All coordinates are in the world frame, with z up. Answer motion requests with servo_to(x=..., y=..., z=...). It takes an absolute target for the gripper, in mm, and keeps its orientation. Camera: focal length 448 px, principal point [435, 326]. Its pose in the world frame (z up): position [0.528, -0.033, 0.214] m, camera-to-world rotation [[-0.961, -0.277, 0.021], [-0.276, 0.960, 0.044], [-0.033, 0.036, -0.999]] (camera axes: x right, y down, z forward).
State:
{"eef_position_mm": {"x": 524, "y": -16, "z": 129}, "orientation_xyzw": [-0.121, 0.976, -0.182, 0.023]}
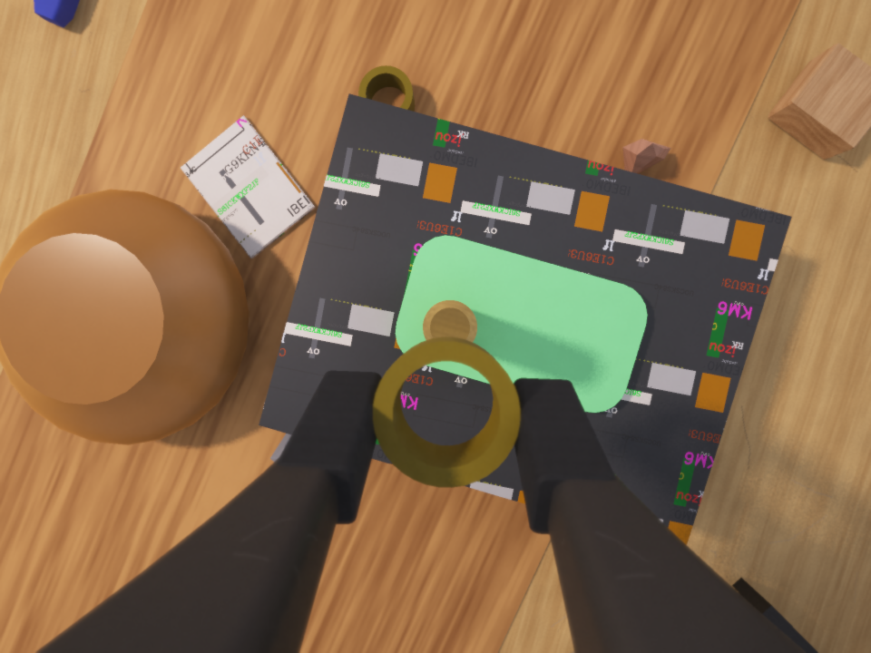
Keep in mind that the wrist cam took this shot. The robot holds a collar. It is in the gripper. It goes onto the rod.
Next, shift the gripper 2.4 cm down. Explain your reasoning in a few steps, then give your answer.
Now at {"x": 524, "y": -16, "z": 129}
Move by {"x": 0, "y": 0, "z": -24}
x: 524 + 0 = 524
y: -16 + 0 = -16
z: 129 - 24 = 105
Final answer: servo_to(x=524, y=-16, z=105)

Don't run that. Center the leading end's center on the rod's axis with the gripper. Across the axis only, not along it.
servo_to(x=527, y=-29, z=129)
